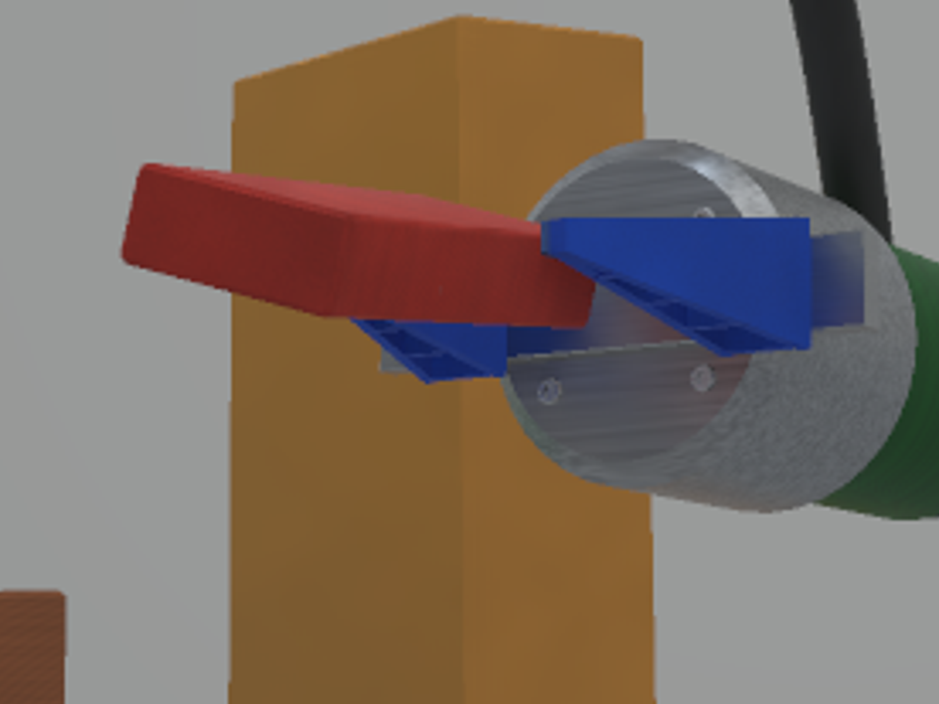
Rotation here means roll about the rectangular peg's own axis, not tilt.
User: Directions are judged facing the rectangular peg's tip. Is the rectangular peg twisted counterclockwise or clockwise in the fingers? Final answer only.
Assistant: Clockwise
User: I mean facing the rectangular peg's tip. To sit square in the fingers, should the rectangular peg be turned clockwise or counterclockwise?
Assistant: Counterclockwise
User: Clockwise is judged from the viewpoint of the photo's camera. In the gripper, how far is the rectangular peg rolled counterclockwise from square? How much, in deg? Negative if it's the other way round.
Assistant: -17
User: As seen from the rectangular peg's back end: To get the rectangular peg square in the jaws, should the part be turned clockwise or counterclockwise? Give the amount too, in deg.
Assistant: 17° clockwise
